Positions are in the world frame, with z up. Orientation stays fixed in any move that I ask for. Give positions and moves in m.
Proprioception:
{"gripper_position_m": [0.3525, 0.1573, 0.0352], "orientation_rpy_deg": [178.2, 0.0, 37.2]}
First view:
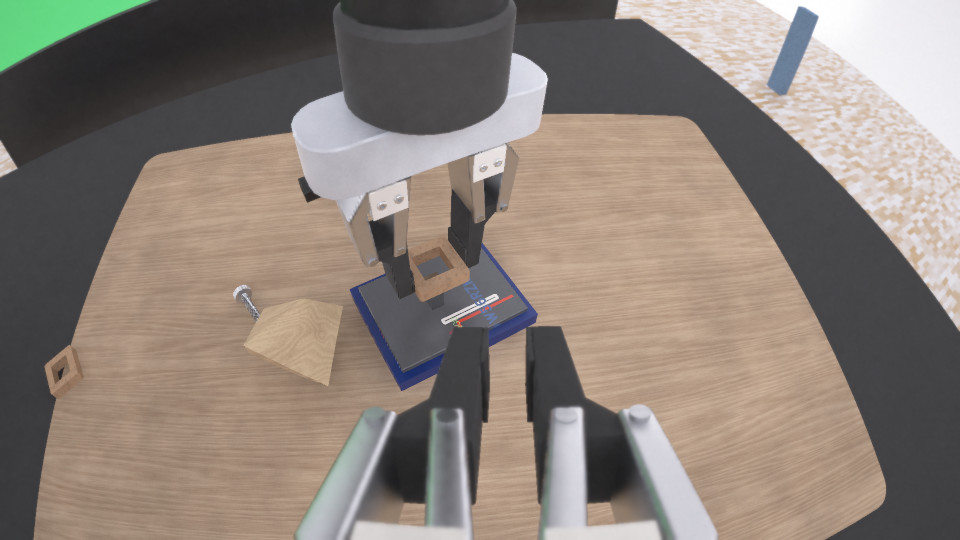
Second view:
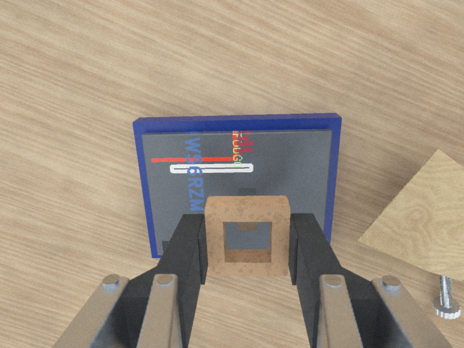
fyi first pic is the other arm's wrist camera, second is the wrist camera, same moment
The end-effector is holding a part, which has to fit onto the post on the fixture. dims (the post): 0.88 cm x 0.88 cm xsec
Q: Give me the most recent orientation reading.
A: [178.2, 0.0, 37.2]
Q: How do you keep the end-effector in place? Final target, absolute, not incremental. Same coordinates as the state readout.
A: [0.3525, 0.1573, 0.0352]
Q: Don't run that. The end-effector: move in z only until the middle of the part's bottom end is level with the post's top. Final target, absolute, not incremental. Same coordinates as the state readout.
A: [0.3525, 0.1573, 0.0278]
